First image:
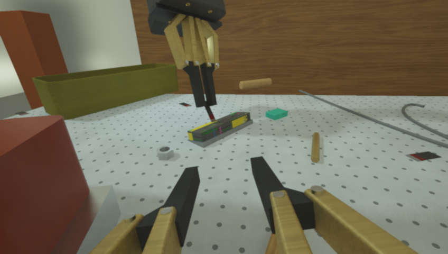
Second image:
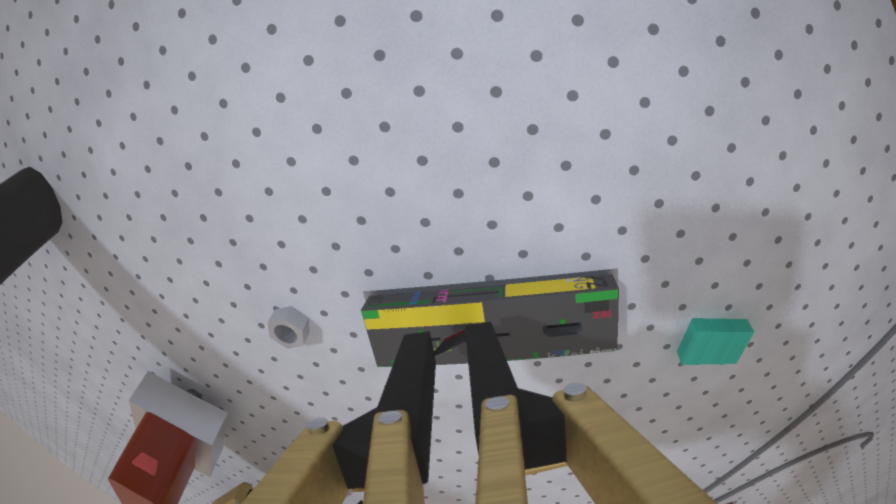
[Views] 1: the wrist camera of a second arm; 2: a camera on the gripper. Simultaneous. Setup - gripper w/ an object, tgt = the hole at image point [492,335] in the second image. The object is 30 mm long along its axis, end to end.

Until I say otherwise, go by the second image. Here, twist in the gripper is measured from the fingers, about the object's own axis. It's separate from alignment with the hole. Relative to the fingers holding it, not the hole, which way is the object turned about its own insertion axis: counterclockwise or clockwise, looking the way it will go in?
Counterclockwise
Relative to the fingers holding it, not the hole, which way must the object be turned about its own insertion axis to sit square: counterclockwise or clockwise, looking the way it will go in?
Clockwise
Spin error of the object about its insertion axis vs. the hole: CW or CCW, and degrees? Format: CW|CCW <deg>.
CCW 20.2
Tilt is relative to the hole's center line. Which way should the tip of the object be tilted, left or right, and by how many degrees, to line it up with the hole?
Left, 4.7 degrees
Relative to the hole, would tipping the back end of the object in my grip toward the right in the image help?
Yes
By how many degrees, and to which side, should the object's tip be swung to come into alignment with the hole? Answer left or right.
4.7 degrees, left
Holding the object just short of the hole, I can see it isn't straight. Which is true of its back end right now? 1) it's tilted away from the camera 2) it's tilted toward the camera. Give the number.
2
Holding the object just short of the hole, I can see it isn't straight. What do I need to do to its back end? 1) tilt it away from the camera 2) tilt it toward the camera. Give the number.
1
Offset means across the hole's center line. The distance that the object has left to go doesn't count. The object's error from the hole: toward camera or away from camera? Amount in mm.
Toward camera, 2 mm.
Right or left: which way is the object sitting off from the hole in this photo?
left
